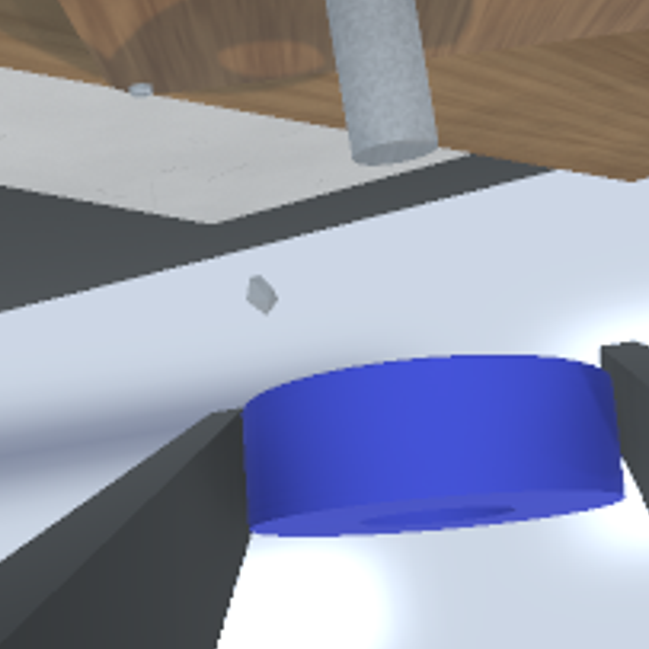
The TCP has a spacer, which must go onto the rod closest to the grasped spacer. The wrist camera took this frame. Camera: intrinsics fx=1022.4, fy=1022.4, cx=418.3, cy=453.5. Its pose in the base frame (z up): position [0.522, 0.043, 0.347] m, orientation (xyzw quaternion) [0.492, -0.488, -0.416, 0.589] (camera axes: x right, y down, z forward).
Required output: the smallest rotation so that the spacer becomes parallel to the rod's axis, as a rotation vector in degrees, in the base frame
[6, -10, 0]

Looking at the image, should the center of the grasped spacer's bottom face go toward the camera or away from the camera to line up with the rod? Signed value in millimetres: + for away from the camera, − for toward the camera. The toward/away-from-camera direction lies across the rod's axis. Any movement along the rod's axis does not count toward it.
-1

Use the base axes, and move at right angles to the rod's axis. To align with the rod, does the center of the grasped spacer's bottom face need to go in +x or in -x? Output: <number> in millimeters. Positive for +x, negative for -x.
+2

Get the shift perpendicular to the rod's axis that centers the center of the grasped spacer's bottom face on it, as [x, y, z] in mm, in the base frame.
[1.7, -1.2, 0.0]

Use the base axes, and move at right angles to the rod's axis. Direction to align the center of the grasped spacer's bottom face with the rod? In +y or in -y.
-y

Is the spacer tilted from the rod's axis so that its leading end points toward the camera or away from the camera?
Away

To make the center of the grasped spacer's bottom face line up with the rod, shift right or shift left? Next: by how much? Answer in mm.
1 mm right

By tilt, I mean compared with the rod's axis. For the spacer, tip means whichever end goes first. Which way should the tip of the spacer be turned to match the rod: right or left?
Left

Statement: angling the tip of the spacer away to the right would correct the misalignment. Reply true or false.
false
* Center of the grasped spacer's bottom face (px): (427, 400)
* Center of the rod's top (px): (395, 152)
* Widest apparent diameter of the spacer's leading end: 369 px
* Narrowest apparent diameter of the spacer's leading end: 75 px
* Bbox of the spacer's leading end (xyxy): [243, 353, 611, 434]
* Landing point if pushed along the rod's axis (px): (386, 156)
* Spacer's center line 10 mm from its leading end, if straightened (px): (438, 466)
